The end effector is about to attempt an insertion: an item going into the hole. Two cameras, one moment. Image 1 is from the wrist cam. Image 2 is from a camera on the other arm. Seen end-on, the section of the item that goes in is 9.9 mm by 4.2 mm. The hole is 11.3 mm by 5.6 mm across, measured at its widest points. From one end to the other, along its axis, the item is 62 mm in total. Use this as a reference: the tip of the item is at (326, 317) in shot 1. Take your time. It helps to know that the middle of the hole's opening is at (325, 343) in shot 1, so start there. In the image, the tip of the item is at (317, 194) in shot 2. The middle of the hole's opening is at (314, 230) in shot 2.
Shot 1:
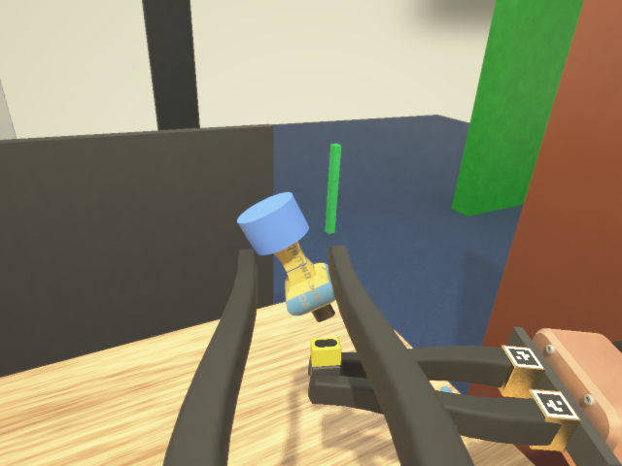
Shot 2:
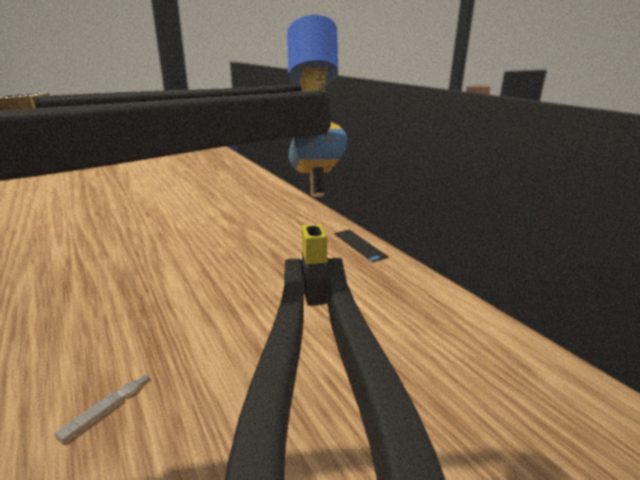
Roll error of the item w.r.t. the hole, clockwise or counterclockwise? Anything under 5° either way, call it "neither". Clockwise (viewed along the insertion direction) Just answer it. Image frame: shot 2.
neither
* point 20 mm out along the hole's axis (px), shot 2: (313, 180)
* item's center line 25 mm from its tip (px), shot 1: (303, 276)
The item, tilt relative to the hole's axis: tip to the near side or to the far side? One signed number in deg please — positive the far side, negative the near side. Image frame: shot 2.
-25
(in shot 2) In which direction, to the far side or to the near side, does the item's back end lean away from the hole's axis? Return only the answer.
far side
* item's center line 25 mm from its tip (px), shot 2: (315, 128)
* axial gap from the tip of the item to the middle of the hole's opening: 15 mm
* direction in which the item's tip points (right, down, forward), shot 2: [0.04, 1.00, -0.03]
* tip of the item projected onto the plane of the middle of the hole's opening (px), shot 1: (325, 340)
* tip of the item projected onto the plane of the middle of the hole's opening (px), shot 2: (317, 230)
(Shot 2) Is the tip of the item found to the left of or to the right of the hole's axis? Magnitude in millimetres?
right, 2 mm
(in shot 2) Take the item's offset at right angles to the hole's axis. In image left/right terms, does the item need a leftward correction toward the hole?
Yes
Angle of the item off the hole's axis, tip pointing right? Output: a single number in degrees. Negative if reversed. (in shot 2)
2
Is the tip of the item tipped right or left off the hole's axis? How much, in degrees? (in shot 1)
right, 25°
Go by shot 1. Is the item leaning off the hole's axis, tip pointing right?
yes
